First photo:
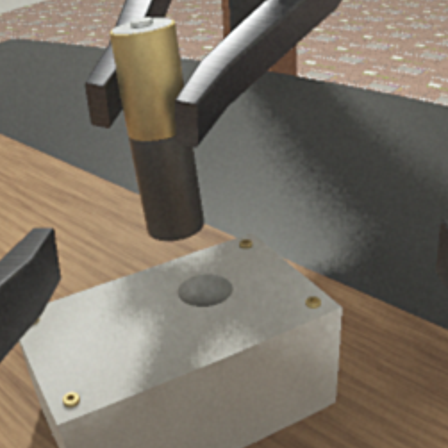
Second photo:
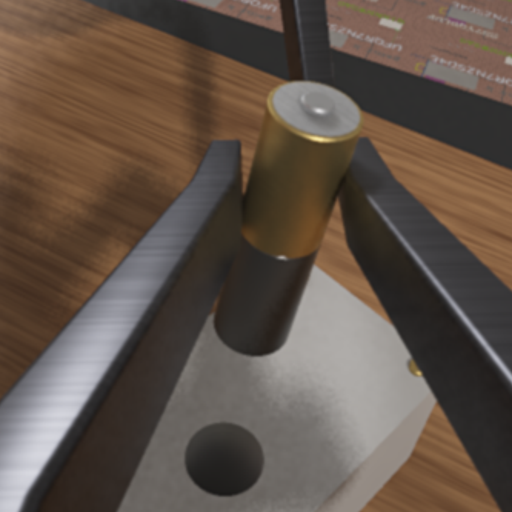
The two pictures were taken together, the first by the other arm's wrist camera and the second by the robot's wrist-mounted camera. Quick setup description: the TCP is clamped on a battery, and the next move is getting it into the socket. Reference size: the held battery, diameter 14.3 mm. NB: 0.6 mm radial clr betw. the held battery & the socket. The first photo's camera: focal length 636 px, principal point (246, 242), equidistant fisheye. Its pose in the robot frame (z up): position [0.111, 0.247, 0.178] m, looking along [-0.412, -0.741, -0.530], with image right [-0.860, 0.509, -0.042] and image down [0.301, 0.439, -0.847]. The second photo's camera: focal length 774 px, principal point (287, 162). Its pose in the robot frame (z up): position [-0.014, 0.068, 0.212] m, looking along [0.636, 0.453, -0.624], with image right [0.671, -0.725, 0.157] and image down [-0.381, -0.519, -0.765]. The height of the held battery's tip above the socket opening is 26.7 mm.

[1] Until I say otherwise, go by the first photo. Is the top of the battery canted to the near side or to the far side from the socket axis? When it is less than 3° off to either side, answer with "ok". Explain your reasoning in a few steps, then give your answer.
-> Tip at (176, 227)
50 mm back along its center line: (141, 25)
If it were straight, that would be at (155, 24)
The difference has a component of 1.1 px to the far side
At about 0.96 px/mm, that's 1.1 / 0.96 = 1.1 mm
Its top leans asin(1.1 / 50) = 1° that way, so its tip points to the near side
=> ok
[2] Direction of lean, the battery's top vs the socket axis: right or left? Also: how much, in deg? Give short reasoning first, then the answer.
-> Tip at (176, 227)
50 mm back along its center line: (141, 25)
If it were straight, that would be at (155, 24)
The difference has a component of 13.4 px left
At about 4.7 px/mm, that's 13.4 / 4.7 = 2.9 mm
Its top leans asin(2.9 / 50) = 3° that way, so its tip points right
=> left, 3°
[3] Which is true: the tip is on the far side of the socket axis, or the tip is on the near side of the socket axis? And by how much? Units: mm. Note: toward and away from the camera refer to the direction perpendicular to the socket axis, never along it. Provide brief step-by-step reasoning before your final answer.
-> The first photo: tip at (176, 227), socket at (205, 290)
The second photo: tip at (251, 325), socket at (224, 458)
Let g be the gap along the axis, d the offset away from the first photo's camera, and s the offset to the right in the first photo
s ≈ -5.8 mm
In the first photo it looks 15.9 mm out along the axis: 0.81 g + 0.59 d + 0.01 s = 15.9
In the second photo it looks 23.2 mm out along the axis: 0.5 g - 0.74 d - 0.45 s = 23.2
Solving: g = 26.8 mm, d = -9.7 mm
=> near side, 9.7 mm
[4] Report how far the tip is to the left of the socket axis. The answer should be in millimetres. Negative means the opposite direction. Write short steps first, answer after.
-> Tip at (176, 227), socket at (205, 290)
Gap along the axis ≈ 26.7 mm
Pushed straight in, it lands at (186, 313)
Its miss has a component of 21.3 px left
Scale that way ≈ 3.65 px/mm
Offset = 21.3 / 3.65 = 5.8 mm
=> 5.8
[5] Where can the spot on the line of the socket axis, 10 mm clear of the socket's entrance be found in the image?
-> (202, 260)
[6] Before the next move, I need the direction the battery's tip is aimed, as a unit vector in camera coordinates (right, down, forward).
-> [0.10, 0.85, 0.51]
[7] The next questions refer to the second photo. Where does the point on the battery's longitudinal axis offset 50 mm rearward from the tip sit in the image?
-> (316, 107)
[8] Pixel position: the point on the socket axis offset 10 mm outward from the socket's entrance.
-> (230, 429)
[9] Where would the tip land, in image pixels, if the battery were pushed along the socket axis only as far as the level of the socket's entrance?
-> (234, 408)
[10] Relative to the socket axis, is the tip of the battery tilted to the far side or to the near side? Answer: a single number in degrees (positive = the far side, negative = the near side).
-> -1
